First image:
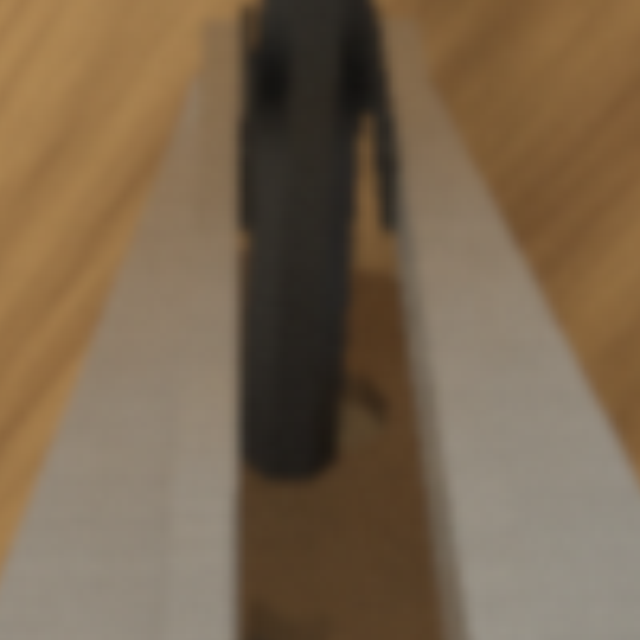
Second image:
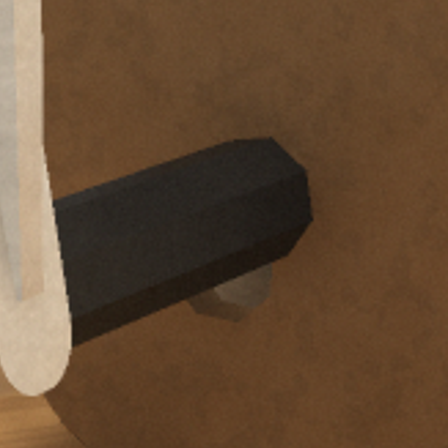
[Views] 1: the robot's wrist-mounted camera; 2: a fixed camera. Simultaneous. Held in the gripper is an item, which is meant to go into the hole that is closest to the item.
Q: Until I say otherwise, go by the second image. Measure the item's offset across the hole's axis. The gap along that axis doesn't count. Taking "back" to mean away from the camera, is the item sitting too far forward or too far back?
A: too far forward

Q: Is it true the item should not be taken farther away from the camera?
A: No

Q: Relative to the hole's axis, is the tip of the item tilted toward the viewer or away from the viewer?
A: Toward

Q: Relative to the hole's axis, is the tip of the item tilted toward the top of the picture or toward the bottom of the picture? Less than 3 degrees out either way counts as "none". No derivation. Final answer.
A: none

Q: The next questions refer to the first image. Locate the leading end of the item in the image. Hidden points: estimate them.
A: (287, 442)

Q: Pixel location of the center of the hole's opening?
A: (337, 408)

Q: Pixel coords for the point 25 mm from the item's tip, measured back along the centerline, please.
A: (297, 278)

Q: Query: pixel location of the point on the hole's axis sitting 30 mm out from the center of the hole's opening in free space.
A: (342, 212)

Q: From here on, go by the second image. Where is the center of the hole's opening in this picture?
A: (219, 260)

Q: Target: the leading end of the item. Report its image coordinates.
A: (258, 198)

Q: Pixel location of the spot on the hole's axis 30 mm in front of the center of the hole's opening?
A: (57, 332)

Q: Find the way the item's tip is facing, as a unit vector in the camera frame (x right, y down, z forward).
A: [0.58, -0.33, 0.74]

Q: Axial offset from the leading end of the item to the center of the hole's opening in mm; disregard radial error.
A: 1.0 mm

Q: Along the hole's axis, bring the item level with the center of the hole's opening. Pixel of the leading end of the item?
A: (263, 196)

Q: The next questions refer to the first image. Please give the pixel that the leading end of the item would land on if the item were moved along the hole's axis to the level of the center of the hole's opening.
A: (287, 449)
